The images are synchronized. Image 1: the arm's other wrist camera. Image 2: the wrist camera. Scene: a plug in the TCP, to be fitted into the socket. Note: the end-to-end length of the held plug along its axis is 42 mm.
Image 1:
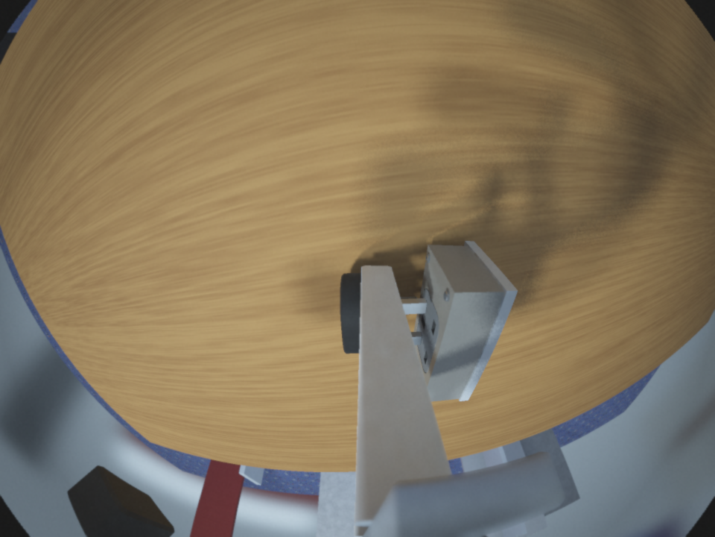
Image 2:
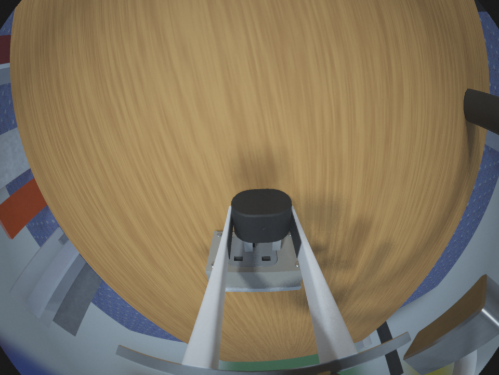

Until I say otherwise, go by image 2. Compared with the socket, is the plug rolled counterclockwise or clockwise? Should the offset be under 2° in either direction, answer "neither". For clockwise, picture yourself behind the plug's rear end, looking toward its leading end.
neither

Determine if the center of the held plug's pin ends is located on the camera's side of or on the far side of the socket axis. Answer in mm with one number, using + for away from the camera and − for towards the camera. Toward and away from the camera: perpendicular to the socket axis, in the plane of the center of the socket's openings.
+7

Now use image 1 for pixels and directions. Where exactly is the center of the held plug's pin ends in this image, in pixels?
[420, 311]

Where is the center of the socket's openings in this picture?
[425, 331]

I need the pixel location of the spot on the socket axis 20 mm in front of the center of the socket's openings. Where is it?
[389, 331]

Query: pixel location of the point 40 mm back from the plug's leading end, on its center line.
[346, 314]

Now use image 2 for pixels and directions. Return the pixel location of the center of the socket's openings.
[252, 250]

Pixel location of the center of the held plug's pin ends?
[261, 241]

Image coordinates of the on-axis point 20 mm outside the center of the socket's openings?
[252, 232]

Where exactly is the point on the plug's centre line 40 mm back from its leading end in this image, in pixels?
[261, 202]

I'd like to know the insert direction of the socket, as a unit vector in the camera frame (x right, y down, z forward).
[0.00, 0.88, 0.48]

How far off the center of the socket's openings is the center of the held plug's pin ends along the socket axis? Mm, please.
3 mm

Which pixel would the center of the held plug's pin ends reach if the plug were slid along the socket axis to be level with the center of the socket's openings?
[261, 243]

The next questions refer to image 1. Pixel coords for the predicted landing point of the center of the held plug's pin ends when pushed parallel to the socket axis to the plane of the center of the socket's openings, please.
[425, 311]
